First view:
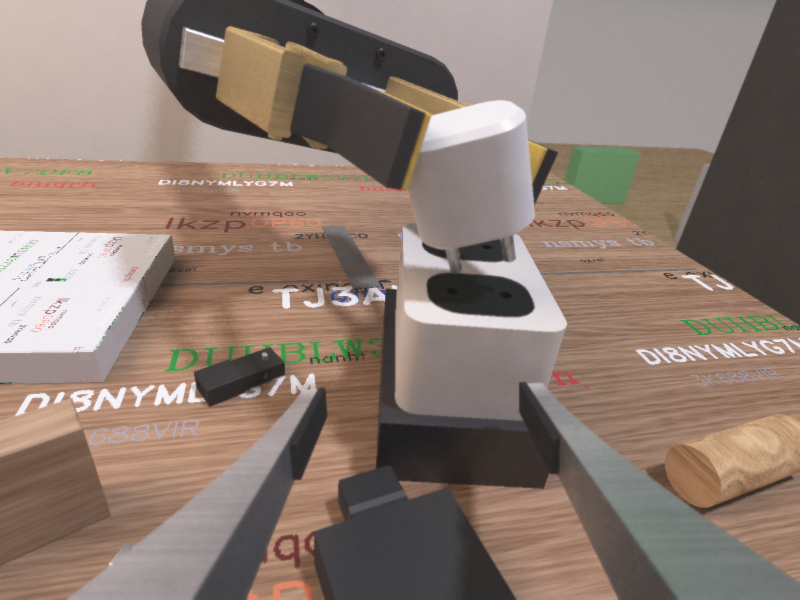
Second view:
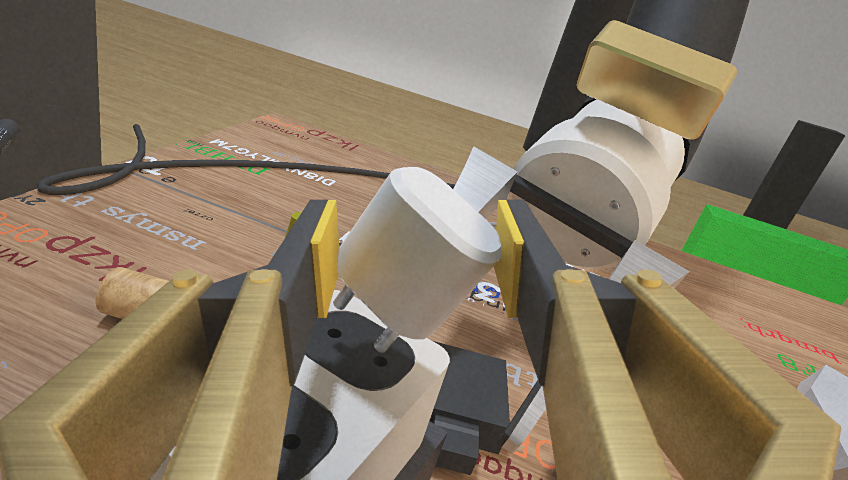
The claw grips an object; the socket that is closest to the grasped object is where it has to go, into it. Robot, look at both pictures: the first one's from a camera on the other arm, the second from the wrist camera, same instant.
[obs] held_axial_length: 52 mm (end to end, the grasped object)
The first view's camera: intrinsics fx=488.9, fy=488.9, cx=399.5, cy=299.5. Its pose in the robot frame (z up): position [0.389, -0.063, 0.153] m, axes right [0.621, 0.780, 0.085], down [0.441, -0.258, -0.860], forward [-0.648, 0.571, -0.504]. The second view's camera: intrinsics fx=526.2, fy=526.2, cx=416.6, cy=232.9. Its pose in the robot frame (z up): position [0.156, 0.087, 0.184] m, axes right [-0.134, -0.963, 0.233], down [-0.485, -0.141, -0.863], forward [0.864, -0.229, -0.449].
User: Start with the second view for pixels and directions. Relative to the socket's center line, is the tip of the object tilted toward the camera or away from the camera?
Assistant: away

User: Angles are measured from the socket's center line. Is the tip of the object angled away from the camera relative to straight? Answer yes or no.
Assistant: yes

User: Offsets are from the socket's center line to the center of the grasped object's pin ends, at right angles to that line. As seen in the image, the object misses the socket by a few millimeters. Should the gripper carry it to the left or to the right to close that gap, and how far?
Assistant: To the right, 1.0 mm

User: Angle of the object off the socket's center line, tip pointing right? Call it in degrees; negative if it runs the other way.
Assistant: -20

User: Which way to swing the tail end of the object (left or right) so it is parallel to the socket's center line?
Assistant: left

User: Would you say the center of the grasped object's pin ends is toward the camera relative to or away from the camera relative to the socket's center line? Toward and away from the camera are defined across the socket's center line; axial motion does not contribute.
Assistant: toward

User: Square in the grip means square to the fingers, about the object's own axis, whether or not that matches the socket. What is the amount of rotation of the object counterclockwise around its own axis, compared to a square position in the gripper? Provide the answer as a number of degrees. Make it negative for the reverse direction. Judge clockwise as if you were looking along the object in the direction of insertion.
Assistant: -32
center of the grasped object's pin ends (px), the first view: (483, 265)
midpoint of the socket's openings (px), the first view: (479, 293)
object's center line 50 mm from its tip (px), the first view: (458, 127)
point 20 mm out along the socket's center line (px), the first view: (489, 242)
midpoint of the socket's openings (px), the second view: (357, 347)
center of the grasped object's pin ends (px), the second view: (358, 326)
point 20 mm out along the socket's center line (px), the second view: (368, 298)
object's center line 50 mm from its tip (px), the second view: (447, 212)
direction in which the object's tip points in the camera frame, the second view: [-0.54, 0.71, 0.45]
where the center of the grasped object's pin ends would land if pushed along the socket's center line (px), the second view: (352, 350)
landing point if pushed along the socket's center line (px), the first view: (478, 290)

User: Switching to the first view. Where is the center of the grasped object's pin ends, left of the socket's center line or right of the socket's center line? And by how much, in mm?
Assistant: left, 0.6 mm

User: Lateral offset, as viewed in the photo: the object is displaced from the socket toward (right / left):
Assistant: Left

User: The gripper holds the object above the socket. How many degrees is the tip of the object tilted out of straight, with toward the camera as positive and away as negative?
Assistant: -11°
